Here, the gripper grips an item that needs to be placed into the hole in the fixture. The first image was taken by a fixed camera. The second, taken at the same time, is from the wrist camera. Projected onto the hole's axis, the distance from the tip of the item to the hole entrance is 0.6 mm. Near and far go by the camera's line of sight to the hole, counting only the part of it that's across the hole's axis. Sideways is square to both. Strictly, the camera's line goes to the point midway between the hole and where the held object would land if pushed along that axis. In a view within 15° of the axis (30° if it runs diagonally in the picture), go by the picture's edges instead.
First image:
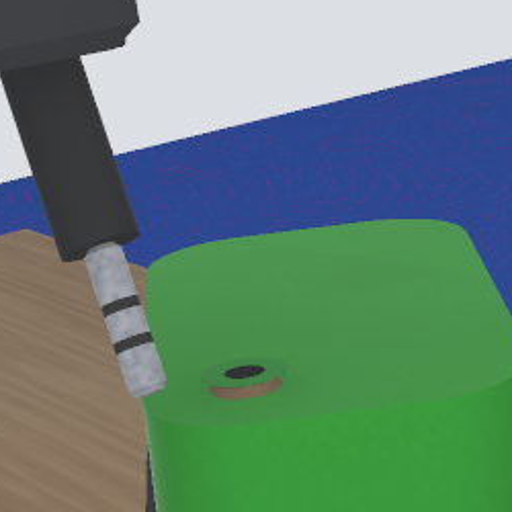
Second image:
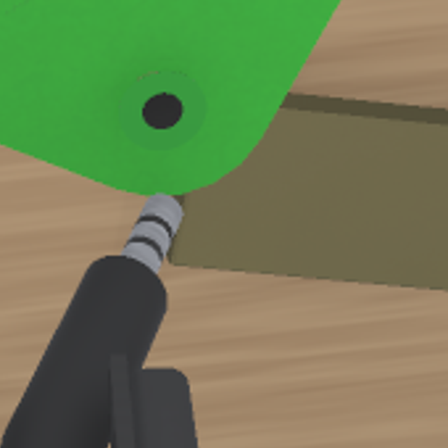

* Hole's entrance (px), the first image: x=244, y=372
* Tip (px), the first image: x=150, y=393
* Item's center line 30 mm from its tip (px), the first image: x=45, y=84
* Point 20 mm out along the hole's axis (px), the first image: x=219, y=160
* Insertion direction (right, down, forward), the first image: [0.10, 0.98, 0.17]
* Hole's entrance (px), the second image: x=162, y=111
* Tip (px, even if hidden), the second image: x=165, y=207
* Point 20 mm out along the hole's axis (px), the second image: x=216, y=233
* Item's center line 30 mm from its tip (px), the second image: x=71, y=407
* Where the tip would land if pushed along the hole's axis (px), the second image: x=163, y=203
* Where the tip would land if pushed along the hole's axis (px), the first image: x=151, y=400

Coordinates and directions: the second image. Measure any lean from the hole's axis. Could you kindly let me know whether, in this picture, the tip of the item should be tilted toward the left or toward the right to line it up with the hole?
The tip should be tilted toward the left.

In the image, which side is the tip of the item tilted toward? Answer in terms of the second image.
Right

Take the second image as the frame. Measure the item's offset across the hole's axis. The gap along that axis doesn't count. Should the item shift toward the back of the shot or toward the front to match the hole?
Toward the front

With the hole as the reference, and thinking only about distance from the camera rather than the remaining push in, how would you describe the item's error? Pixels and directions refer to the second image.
Further from the camera than the target

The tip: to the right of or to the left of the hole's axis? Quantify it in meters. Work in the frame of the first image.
Left, 0.0086 m

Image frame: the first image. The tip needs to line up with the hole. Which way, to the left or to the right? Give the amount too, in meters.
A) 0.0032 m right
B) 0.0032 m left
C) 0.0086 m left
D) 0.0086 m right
D
